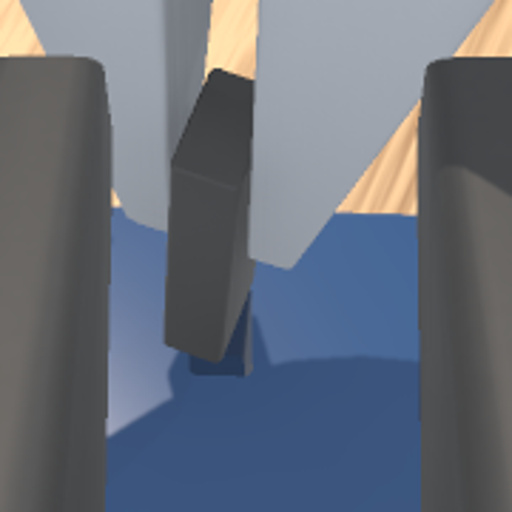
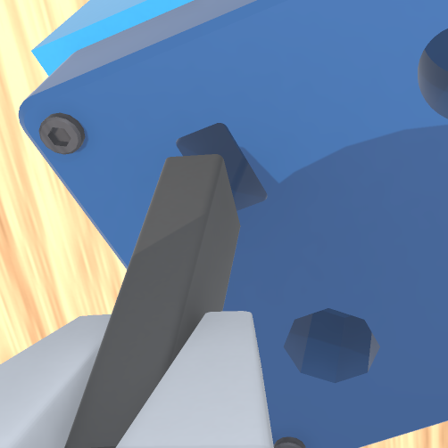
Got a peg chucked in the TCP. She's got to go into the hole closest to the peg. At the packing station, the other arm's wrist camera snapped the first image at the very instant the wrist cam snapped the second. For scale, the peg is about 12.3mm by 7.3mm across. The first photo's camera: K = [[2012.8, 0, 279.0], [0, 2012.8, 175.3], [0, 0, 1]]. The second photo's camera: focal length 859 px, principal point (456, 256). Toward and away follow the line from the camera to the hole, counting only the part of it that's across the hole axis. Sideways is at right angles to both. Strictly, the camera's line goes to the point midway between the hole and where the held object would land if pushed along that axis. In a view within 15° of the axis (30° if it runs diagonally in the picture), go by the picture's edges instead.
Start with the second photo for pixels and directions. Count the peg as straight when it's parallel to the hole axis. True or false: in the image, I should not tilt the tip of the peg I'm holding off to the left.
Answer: True

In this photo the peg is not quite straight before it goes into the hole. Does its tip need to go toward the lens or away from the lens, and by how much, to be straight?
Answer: Away from the lens, 5°

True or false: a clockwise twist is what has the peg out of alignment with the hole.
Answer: True

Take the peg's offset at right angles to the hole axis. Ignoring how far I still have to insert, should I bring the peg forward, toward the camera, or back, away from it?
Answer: I should bring it forward.

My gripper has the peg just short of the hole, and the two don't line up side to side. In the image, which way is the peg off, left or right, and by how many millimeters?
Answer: Left, 0.8 mm

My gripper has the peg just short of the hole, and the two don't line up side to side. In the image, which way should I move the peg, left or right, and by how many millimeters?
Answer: Right, 0.8 mm

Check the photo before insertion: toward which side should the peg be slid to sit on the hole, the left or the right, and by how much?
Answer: The right, 0.8 mm
